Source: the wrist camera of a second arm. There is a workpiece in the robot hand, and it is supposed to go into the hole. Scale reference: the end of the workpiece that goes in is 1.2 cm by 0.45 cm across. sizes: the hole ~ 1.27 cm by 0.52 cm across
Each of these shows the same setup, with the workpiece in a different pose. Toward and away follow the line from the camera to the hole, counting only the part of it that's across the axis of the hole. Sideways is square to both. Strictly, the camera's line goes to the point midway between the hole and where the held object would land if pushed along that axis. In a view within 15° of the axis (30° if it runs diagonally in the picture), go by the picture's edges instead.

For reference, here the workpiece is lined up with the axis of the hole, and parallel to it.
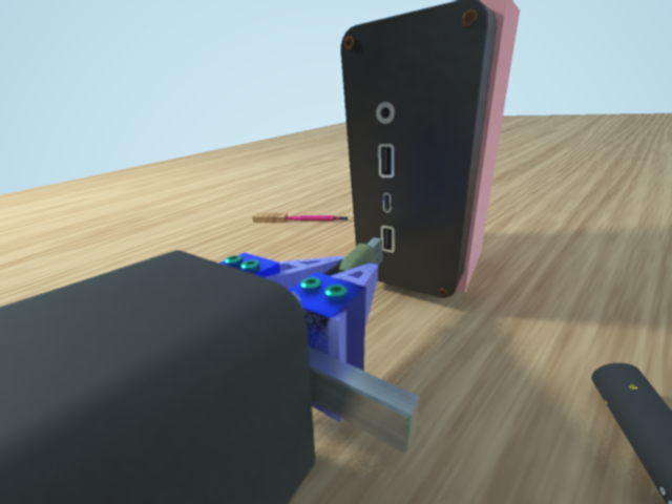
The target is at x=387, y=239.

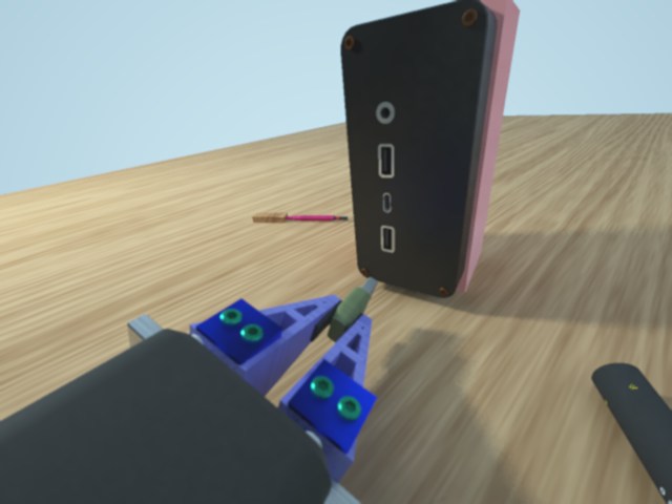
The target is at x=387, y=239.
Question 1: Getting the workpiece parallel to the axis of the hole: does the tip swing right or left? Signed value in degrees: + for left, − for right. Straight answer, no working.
-0.5
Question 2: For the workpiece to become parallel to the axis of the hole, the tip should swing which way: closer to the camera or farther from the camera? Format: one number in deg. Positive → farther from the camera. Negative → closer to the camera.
-0.4
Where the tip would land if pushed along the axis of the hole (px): x=392, y=261
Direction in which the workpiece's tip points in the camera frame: [0.53, -0.46, 0.71]

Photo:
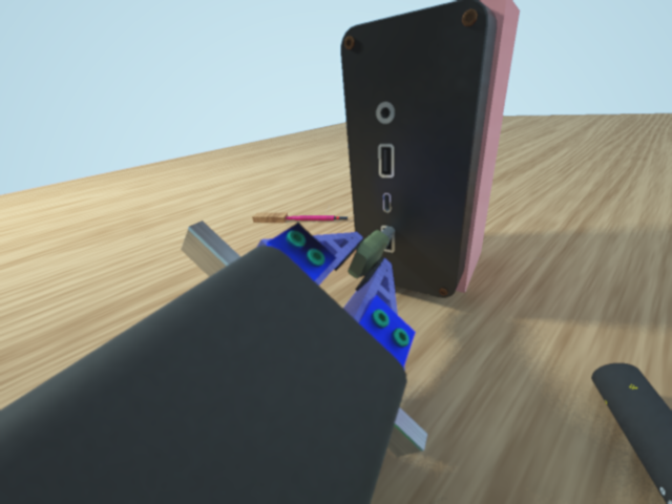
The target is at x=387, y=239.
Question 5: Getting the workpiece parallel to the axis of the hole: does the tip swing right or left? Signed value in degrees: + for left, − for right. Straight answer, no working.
1.4
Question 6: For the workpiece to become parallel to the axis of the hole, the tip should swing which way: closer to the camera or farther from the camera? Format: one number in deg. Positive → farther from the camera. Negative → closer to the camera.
-1.3
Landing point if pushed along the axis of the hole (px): x=387, y=236
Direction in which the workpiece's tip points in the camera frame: [0.54, -0.43, 0.72]

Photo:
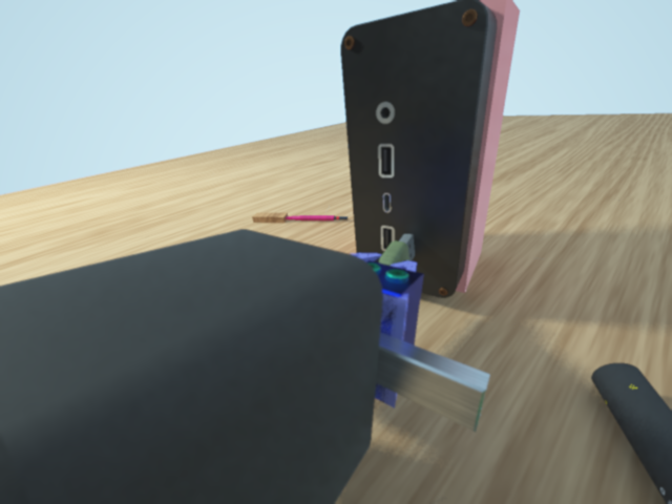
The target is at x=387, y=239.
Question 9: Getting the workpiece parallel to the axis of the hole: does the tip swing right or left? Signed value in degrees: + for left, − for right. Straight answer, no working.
-3.5
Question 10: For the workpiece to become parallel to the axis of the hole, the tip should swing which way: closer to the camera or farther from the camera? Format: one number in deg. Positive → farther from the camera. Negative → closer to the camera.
2.0
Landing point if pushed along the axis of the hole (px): x=410, y=244
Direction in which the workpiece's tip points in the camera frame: [0.50, -0.52, 0.69]

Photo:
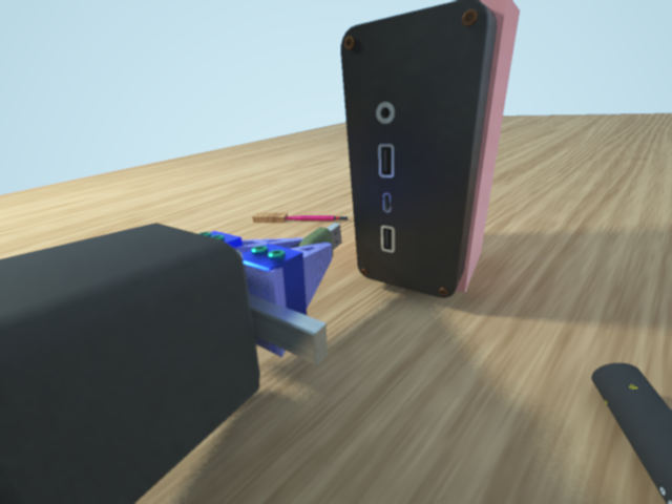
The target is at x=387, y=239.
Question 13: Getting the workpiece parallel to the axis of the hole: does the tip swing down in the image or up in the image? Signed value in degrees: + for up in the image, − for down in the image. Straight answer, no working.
0.0
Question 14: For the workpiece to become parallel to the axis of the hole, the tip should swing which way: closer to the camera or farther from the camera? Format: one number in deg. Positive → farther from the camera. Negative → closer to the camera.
0.0
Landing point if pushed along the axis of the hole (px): x=339, y=231
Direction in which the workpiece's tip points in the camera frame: [0.54, -0.46, 0.71]

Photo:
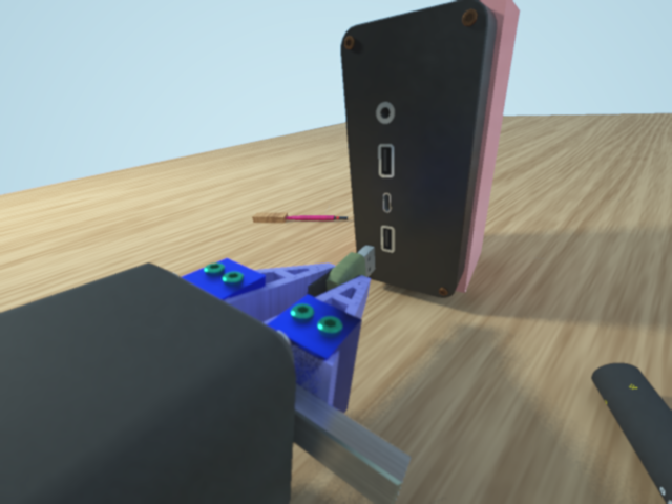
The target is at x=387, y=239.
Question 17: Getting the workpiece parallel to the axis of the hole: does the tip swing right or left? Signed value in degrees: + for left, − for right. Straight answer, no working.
0.0
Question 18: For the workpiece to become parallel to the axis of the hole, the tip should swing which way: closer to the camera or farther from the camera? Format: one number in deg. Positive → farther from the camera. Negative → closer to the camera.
0.0
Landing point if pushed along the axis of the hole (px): x=387, y=238
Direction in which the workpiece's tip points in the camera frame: [0.54, -0.46, 0.71]
